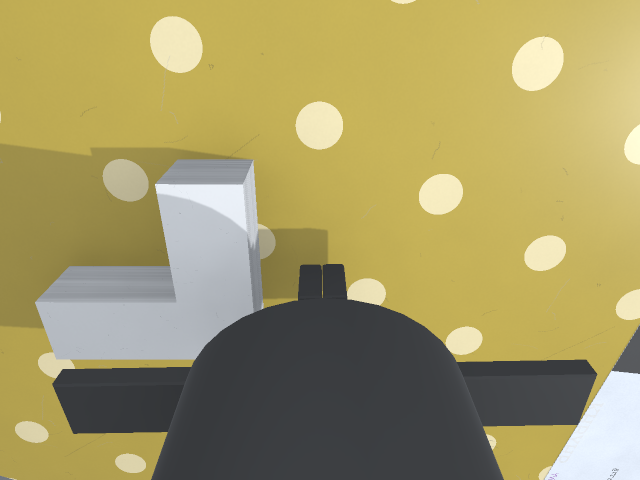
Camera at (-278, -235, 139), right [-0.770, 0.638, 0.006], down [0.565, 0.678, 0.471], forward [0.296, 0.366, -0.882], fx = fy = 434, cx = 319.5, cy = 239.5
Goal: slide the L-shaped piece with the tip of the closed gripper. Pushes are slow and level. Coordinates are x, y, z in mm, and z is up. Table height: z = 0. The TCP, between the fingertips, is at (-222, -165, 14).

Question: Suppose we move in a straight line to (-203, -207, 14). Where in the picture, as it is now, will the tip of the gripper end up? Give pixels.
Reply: (196, 247)

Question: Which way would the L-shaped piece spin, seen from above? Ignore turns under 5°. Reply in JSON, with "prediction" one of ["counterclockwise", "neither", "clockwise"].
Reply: {"prediction": "counterclockwise"}
